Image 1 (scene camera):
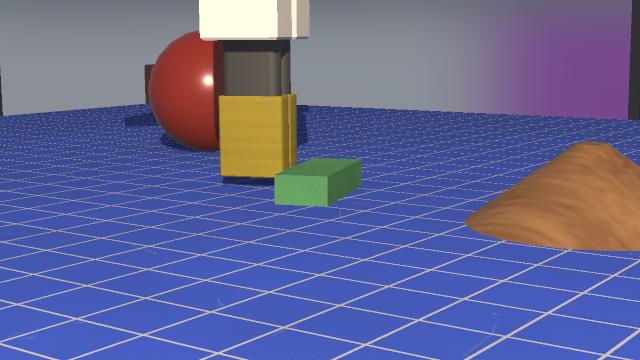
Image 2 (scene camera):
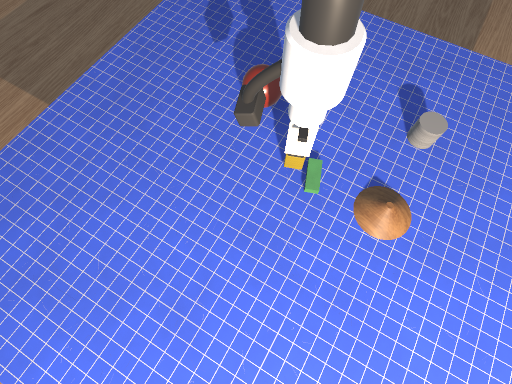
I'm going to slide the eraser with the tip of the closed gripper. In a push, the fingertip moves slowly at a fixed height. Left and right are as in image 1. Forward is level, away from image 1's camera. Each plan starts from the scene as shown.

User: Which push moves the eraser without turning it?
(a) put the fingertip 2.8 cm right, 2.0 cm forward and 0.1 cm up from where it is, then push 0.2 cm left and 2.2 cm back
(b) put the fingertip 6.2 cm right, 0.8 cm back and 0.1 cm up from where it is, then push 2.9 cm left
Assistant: (a)

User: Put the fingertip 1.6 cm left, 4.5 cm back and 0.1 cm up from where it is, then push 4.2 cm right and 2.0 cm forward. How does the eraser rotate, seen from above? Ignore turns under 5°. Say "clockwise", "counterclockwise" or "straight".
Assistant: counterclockwise

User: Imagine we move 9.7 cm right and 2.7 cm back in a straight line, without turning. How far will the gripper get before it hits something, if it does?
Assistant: About 0.9 cm

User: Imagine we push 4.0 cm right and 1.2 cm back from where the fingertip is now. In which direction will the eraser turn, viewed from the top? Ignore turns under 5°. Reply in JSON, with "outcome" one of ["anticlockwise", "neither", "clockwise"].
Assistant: {"outcome": "clockwise"}

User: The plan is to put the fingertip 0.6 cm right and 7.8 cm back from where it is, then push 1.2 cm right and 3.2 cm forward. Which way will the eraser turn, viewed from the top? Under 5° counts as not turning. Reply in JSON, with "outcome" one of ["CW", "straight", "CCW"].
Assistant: {"outcome": "straight"}

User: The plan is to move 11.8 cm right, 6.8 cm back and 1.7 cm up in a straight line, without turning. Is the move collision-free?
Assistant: No

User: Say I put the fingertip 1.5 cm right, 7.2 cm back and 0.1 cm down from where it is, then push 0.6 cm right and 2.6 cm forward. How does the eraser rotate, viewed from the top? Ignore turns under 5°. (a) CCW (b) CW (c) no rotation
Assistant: c

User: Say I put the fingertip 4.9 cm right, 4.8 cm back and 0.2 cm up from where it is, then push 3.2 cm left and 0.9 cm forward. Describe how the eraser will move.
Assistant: It slides, and turns clockwise by about 50° (seen from above).

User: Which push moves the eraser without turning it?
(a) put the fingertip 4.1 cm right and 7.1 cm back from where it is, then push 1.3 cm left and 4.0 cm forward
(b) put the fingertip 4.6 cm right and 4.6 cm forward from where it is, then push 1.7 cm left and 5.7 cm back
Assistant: (b)

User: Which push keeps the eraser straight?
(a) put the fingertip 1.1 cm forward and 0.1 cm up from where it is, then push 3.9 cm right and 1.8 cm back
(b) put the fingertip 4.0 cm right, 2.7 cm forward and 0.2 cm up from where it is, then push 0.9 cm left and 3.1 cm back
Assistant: (b)
